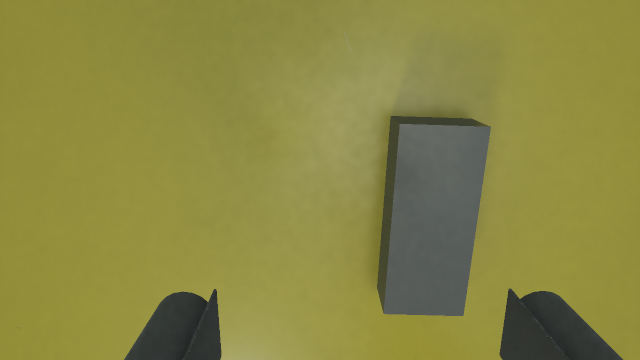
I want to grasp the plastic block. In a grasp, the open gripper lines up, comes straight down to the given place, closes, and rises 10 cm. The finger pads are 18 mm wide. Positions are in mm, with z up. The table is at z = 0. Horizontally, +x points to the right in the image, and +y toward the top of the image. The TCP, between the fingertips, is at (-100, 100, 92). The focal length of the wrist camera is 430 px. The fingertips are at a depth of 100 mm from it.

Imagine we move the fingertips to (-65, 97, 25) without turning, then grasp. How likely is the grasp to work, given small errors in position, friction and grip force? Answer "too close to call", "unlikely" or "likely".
unlikely

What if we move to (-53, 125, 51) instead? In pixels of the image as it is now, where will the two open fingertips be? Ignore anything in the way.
(396, 174) and (610, 174)

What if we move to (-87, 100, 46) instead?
(289, 240) and (486, 240)
